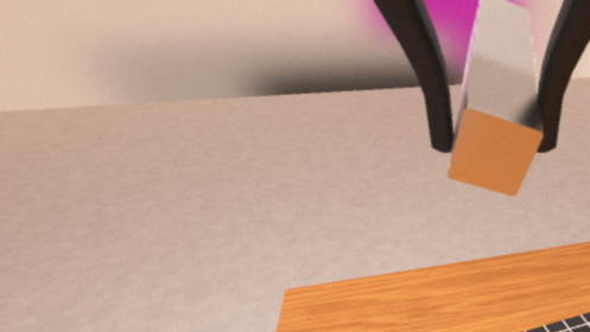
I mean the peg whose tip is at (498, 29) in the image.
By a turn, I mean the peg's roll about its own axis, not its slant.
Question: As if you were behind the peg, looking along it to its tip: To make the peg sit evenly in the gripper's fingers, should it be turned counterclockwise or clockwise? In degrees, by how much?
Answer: Counterclockwise, 18 degrees

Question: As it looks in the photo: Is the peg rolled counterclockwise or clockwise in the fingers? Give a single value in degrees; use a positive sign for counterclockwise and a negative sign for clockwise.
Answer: -18

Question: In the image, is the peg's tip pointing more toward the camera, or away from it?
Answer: Away

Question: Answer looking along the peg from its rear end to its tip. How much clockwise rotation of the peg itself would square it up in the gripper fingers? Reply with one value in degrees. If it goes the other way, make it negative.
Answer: -18
